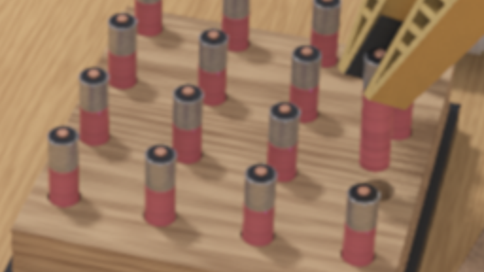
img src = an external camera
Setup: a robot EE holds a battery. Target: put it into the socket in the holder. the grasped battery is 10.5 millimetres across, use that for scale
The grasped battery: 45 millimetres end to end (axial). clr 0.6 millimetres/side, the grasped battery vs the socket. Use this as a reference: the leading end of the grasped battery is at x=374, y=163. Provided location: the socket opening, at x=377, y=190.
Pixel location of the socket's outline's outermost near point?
x=376, y=201
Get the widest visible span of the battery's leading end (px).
30 px
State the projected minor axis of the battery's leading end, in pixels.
18 px
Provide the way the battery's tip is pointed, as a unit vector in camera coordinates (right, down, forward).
[0.02, 0.83, 0.56]
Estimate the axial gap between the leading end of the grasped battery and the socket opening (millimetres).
12.7 mm
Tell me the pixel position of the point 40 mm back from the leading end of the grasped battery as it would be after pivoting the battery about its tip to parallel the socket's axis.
x=383, y=69
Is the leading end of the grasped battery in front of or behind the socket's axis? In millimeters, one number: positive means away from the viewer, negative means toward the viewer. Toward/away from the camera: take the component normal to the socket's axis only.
-1.5
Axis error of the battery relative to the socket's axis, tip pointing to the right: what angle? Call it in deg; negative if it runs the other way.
2
